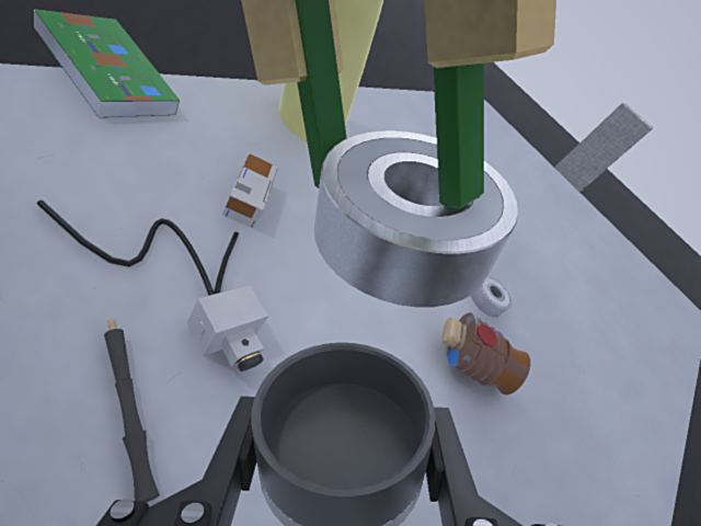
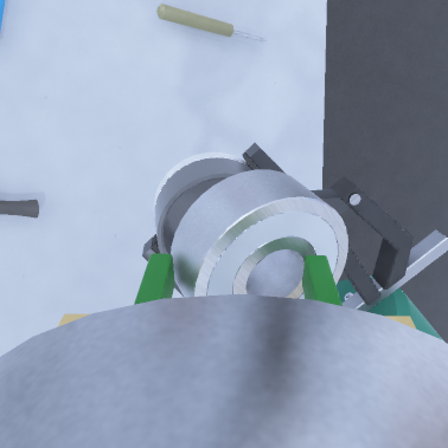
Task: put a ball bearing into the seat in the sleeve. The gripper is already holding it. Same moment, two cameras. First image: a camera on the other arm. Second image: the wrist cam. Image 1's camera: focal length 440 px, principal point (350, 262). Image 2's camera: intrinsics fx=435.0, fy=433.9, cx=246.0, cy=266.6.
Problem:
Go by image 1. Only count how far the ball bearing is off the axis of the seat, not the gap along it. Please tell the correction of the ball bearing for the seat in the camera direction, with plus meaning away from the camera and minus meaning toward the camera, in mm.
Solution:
-16.3 mm
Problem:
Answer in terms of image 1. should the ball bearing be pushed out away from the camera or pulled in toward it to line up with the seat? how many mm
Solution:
pulled in toward the camera, 16.3 mm
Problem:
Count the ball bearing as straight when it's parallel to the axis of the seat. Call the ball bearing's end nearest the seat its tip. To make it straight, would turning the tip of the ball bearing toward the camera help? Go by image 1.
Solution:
Yes
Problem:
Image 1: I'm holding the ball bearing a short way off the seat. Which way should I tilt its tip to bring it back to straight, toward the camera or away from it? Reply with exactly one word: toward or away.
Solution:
toward
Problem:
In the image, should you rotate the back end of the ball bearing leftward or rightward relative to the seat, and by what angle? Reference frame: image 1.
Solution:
Leftward, 8.2°
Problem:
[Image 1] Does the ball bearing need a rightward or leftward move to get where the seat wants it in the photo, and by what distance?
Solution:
Leftward, 11.4 mm
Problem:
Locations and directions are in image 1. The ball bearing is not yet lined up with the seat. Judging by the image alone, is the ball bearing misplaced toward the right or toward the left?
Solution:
Toward the right
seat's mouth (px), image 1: (343, 406)
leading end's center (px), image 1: (403, 237)
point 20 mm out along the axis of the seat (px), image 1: (345, 351)
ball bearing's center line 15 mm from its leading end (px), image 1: (419, 185)
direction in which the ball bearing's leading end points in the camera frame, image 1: [-0.16, 0.70, 0.70]
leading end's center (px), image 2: (247, 244)
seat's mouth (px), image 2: (222, 234)
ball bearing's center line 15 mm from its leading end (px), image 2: (274, 276)
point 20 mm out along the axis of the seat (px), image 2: (232, 262)
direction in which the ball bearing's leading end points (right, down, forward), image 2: [-0.44, -0.54, 0.71]
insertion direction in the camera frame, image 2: [-0.23, -0.53, 0.82]
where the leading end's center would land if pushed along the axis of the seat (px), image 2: (219, 184)
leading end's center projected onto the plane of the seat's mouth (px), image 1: (388, 364)
